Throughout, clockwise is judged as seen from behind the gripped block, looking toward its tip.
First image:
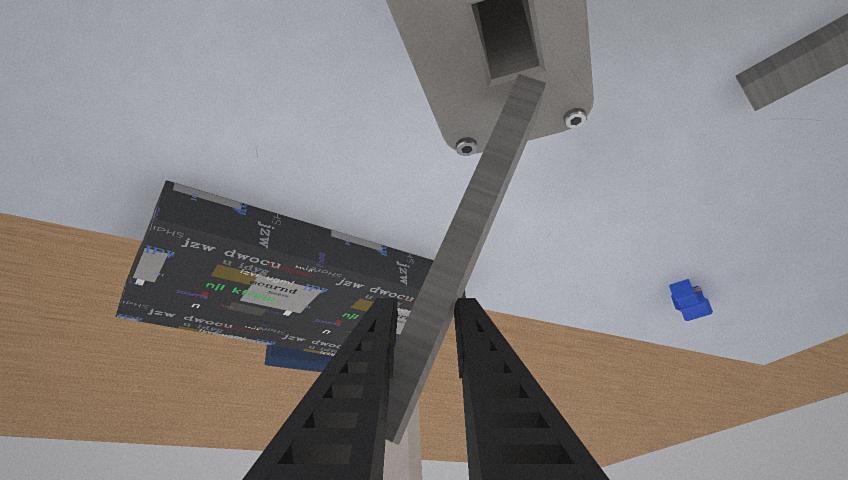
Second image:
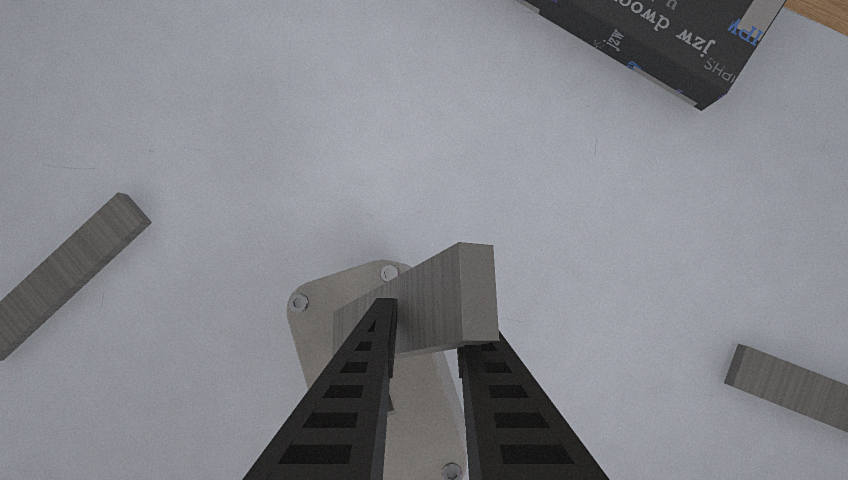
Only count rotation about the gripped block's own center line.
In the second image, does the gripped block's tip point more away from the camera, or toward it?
away
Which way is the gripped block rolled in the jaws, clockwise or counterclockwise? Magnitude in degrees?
counterclockwise, 1.6 degrees
